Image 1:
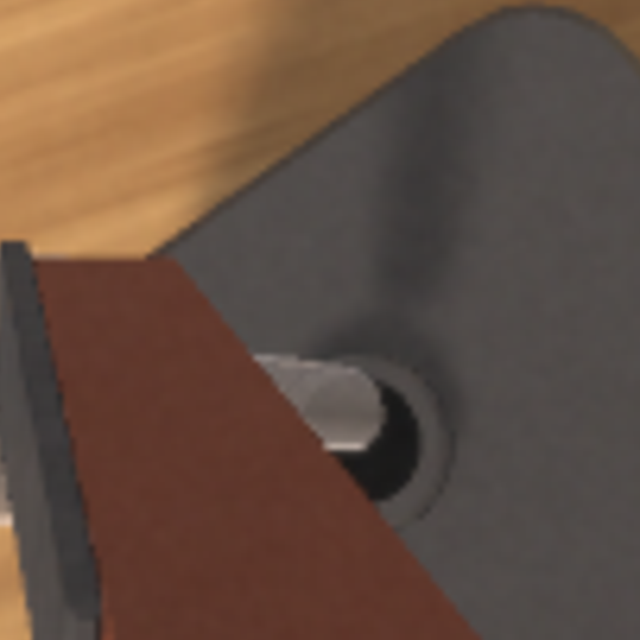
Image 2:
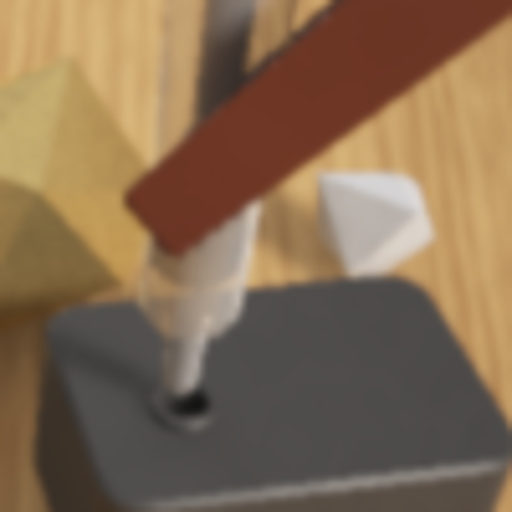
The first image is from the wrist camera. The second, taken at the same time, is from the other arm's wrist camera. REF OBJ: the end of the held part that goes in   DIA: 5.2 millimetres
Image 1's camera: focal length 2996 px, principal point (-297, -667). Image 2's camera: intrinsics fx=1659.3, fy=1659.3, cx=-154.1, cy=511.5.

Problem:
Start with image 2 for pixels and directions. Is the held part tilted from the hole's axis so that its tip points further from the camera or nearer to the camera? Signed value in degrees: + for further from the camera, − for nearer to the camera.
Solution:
20
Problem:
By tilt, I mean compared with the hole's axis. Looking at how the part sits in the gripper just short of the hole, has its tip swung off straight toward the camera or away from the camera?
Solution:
Its tip has swung 20° away from the camera.
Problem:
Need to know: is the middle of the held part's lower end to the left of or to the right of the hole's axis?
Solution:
left
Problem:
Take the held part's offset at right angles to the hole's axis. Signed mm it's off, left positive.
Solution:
1.3 mm
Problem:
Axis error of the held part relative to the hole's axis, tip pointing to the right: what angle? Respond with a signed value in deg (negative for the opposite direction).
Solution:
1
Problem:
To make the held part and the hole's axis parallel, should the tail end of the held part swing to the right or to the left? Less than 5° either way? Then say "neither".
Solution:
neither
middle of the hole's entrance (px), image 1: (359, 439)
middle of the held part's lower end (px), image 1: (347, 408)
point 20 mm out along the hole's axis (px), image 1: (297, 409)
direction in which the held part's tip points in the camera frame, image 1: [0.65, 0.29, 0.71]
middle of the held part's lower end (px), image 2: (179, 380)
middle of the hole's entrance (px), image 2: (185, 401)
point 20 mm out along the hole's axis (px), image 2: (206, 286)
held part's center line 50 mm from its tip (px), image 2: (209, 160)
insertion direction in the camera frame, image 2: [0.01, 0.69, 0.73]
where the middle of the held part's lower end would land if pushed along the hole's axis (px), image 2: (175, 399)
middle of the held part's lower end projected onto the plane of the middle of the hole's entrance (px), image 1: (357, 413)
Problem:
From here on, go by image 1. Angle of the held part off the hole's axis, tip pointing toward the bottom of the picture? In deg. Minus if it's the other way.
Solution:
-2
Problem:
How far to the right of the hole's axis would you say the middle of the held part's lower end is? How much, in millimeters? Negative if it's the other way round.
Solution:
0.0
